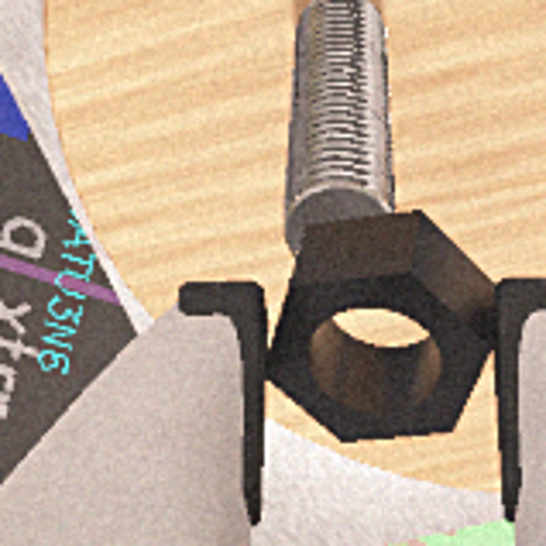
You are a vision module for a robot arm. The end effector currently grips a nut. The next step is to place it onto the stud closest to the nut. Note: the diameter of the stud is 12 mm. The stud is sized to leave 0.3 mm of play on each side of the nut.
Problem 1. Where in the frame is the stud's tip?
[339, 232]
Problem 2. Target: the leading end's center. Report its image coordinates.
[386, 296]
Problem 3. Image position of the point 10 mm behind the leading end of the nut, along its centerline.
[374, 361]
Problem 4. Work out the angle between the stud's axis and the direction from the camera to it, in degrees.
34
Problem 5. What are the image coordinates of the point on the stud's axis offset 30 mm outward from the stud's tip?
[338, 430]
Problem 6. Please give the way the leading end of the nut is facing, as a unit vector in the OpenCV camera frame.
[0.12, -0.65, 0.75]
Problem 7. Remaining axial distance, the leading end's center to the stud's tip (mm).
8.5 mm
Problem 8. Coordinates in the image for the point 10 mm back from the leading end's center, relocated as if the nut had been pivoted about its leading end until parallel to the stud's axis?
[389, 361]
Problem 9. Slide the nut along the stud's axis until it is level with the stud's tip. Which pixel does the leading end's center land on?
[384, 247]
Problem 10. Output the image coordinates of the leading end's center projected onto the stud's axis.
[339, 281]
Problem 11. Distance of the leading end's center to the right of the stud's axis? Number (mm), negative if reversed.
4.6
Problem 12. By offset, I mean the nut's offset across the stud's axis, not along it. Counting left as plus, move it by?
4.6 mm
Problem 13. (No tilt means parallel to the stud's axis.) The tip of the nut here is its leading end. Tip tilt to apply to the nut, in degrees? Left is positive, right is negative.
+8°
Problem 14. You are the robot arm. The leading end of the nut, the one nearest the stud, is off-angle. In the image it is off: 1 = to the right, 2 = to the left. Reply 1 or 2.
1
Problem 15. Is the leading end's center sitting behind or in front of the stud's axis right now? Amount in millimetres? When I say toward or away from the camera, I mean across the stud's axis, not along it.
1.9 mm behind
